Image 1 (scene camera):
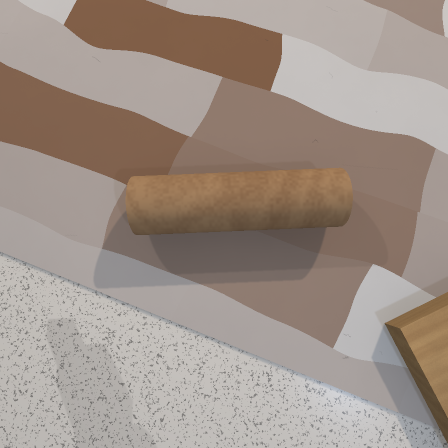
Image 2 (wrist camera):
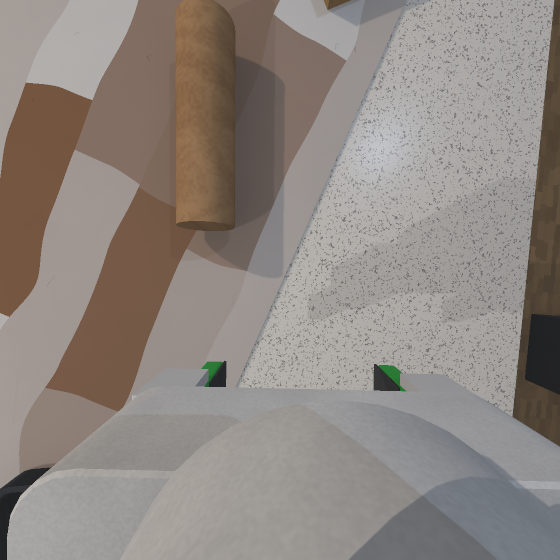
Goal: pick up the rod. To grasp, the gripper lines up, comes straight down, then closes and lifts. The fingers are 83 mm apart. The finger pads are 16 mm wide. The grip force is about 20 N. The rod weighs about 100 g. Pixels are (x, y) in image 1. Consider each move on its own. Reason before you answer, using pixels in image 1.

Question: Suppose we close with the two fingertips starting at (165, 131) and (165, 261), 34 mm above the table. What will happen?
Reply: Way in: clear.
The fingers overlap it by 5 mm from their tips.
They meet a corner or a slope.
That's too steep for friction to hold.
Answer: It slips out of the fingers as they lift.

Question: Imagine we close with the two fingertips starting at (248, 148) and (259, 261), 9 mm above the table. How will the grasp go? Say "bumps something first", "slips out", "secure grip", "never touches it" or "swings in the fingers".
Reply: Way in: clear.
The fingers overlap it by 30 mm from their tips.
Width at the pads: 39 mm
Once gripped, the pads press on it head-on.
Weight: about 100 g
Center of mass: (237, 201), 12 mm horizontally from the middle of where it's gripped
The pads can hold that.
Answer: secure grip

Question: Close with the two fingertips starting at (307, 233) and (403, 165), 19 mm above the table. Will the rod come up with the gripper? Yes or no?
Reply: Way in: a finger hits the rod at (304, 220).
Answer: No

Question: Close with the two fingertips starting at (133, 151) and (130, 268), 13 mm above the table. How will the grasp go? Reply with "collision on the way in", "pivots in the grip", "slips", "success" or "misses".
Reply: Way in: clear.
The fingers overlap it by 27 mm from their tips.
Width at the pads: 38 mm
Once gripped, the pads press on it head-on.
Weight: about 100 g
Center of mass: (237, 201), 68 mm horizontally from the middle of where it's gripped
The pads can hold that.
Answer: success

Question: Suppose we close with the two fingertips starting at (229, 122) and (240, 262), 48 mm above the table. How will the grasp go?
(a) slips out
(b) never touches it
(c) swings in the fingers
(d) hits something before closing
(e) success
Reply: Way in: clear.
Between the pads: nothing. They close 8 mm short of it.
Answer: b
